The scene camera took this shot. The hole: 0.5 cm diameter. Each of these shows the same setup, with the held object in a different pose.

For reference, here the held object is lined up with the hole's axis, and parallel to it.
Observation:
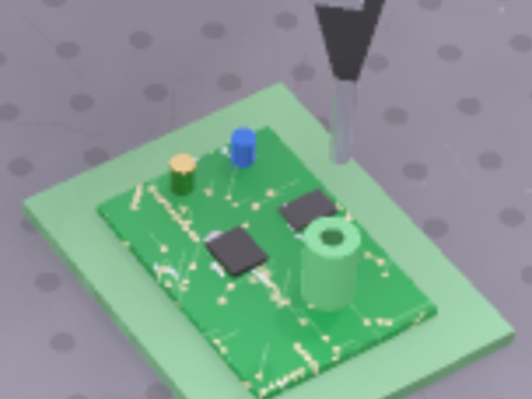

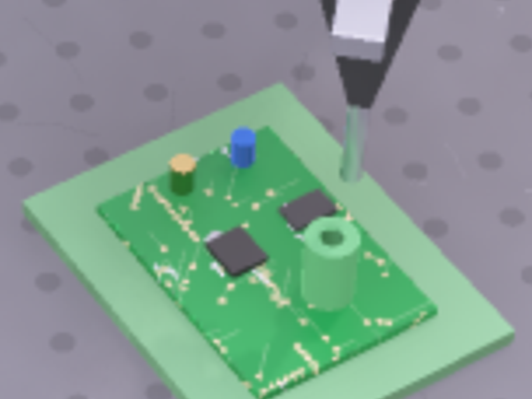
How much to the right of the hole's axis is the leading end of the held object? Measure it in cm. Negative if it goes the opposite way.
0.3
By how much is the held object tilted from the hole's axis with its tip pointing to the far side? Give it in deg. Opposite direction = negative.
3
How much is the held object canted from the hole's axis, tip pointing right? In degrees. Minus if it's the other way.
-1

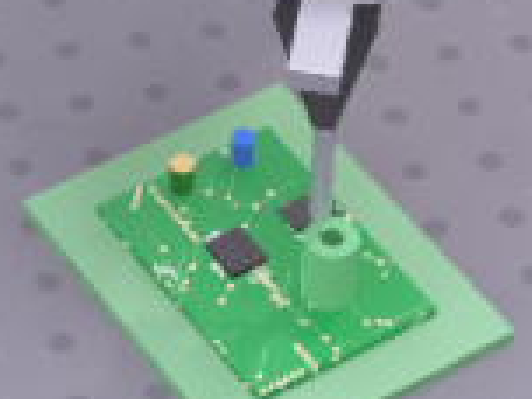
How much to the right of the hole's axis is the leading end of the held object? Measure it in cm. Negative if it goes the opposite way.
-0.3
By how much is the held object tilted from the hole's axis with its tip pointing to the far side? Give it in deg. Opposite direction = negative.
-8
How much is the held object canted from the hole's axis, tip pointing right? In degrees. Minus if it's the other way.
1

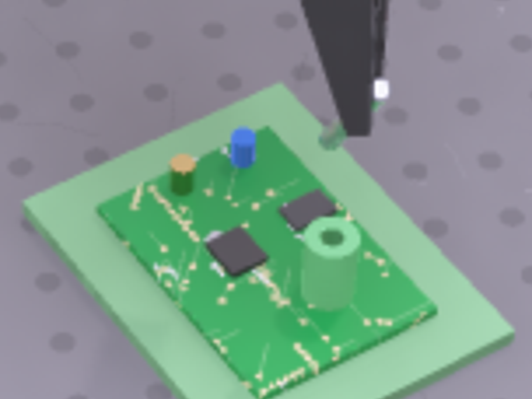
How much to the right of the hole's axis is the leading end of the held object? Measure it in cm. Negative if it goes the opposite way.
-0.2
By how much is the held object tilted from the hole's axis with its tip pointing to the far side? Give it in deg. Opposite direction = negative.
29
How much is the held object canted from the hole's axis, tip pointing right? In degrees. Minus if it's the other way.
-12

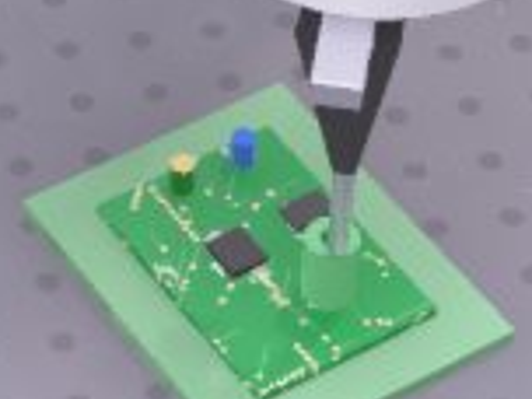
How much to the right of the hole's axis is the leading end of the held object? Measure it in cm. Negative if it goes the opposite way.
0.1
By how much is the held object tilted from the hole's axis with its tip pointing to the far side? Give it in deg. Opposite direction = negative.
-1
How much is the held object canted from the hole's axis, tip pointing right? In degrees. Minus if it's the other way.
0

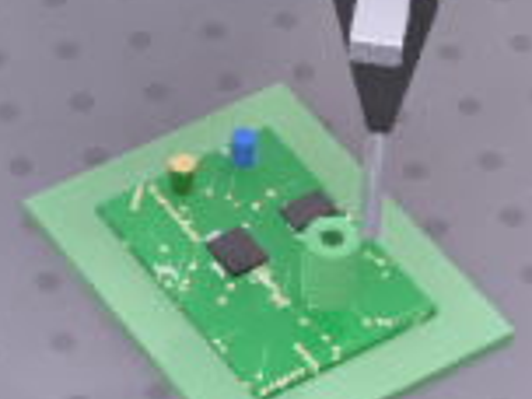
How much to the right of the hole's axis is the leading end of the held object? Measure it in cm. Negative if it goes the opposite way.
0.7
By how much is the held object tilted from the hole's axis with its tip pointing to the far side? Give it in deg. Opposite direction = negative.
-20
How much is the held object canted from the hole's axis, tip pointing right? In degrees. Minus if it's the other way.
0

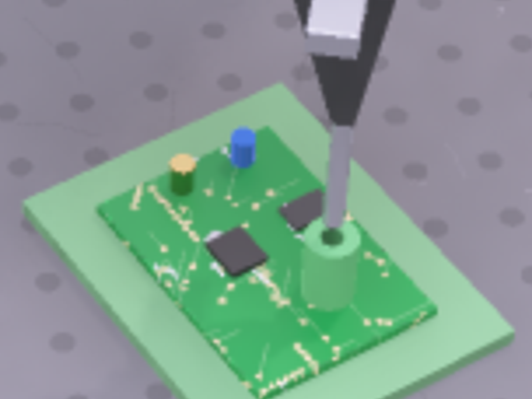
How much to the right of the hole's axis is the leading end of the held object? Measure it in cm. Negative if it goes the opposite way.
0.0
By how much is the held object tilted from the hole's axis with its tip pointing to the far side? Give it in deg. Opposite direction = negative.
-15
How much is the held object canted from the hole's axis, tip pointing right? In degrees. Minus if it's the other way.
-1

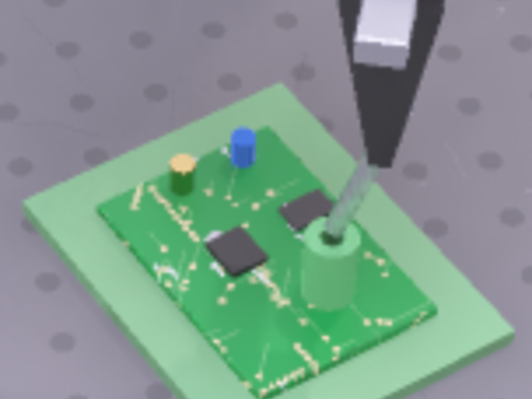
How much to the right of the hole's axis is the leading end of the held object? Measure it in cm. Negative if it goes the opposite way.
0.0
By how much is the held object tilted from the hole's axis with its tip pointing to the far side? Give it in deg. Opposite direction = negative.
1
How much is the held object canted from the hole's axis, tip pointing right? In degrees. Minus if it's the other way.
-16
